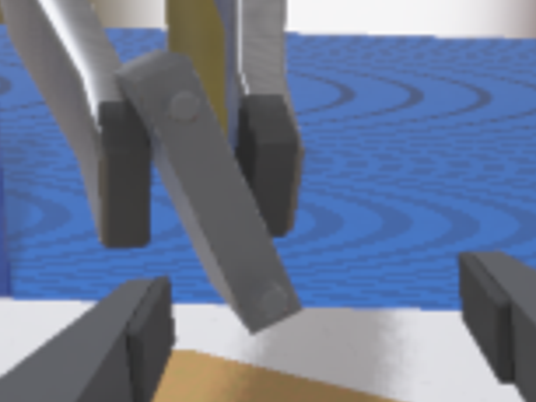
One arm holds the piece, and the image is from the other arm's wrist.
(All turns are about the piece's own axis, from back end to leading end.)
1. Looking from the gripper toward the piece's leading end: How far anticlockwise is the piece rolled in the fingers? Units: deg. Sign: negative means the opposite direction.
-22
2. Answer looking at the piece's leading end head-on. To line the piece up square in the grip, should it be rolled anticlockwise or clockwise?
Clockwise
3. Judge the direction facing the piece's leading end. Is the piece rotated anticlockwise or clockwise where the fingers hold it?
Anticlockwise
